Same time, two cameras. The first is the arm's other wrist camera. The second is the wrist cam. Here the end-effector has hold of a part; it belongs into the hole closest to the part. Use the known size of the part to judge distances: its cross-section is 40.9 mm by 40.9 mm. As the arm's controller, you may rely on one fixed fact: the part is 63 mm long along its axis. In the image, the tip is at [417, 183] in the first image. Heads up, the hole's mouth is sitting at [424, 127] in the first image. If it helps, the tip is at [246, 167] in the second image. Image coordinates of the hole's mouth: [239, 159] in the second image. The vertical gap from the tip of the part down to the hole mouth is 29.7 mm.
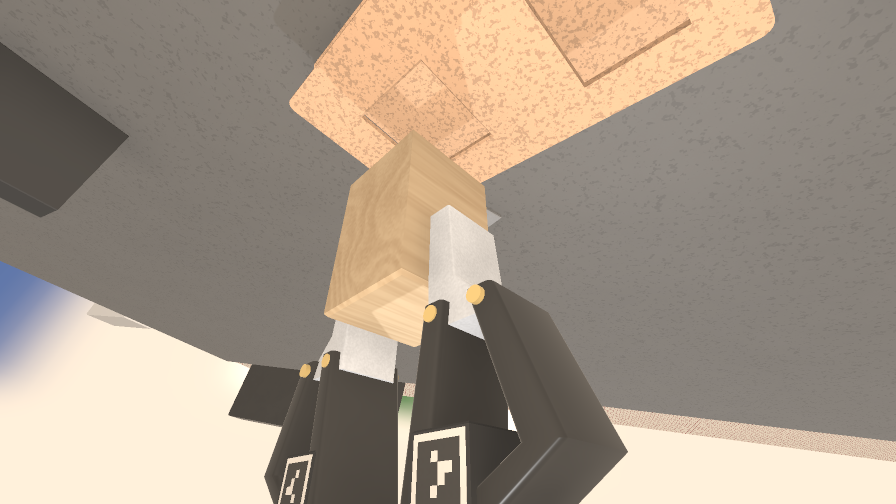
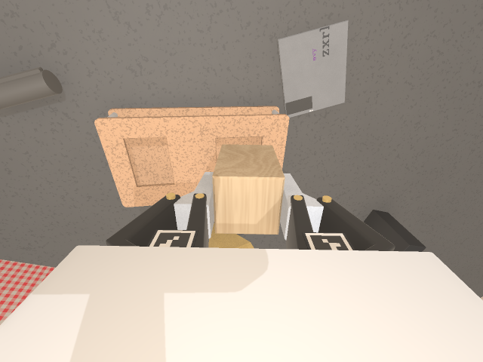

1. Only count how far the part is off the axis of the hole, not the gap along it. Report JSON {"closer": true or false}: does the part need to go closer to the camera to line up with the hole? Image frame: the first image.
{"closer": true}

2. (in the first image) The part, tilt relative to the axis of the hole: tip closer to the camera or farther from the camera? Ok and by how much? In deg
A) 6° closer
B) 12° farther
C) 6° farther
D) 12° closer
C

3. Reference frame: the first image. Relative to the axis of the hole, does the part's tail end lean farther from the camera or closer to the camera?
closer

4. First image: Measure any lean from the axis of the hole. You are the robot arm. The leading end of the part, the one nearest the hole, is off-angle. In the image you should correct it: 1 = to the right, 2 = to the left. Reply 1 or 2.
1
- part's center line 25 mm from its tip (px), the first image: [415, 228]
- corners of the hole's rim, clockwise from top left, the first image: [360, 118], [420, 62], [490, 135], [427, 174]
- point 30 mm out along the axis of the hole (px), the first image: [408, 173]
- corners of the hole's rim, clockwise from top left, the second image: [216, 138], [262, 137], [259, 176], [217, 179]
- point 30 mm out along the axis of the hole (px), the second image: [244, 174]
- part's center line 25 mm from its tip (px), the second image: [246, 180]
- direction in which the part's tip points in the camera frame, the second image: [0.01, -0.45, 0.89]
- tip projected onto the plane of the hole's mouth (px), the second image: [241, 152]
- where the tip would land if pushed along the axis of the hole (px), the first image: [432, 138]

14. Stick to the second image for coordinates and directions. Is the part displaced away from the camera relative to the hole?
No
